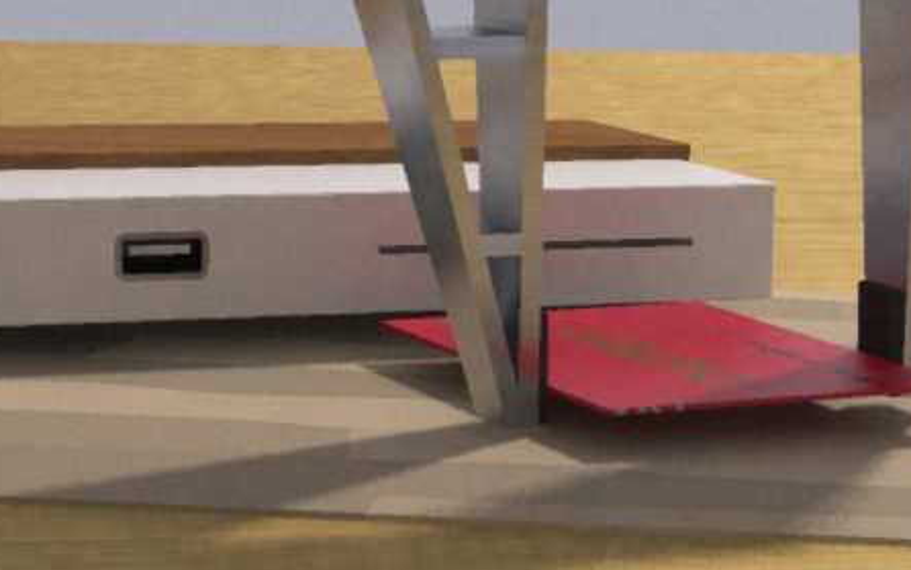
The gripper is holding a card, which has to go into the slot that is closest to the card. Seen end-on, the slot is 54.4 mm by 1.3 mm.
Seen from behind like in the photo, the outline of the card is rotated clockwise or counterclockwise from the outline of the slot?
counterclockwise
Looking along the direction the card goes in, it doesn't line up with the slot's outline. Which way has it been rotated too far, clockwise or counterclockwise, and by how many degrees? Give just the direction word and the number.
counterclockwise 2
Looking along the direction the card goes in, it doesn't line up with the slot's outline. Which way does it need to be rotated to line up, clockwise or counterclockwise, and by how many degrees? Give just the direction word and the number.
clockwise 2
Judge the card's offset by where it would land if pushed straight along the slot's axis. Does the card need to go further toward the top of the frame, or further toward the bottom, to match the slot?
Further toward the top
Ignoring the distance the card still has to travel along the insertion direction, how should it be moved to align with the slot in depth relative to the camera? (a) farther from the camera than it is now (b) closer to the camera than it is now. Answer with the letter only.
a
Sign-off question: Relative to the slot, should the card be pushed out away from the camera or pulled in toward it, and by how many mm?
Out away from the camera, 1.7 mm
